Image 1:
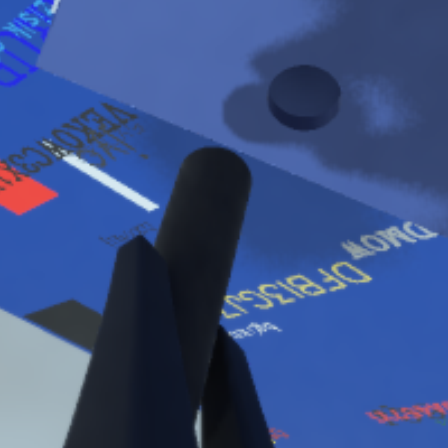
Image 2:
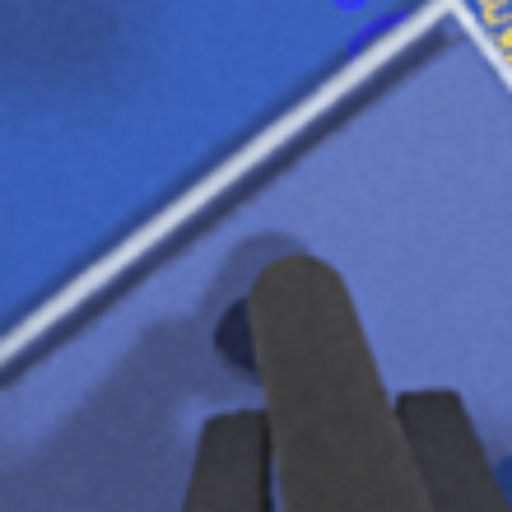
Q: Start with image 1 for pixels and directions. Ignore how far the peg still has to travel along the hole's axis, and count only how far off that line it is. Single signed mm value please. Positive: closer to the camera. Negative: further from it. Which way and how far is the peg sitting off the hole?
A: -3.0
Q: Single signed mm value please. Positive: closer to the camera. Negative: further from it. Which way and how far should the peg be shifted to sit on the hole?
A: 3.0
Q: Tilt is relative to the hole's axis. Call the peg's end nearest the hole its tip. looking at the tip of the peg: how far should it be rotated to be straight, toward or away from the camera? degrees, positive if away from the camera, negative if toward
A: -3.0°
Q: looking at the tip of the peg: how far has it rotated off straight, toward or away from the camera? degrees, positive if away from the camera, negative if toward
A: +3.0°
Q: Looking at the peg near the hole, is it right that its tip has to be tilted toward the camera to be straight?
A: Yes
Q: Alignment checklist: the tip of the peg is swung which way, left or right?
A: right
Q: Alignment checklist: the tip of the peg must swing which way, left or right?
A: left
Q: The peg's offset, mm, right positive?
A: -13.5 mm
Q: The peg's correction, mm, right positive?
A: 13.5 mm
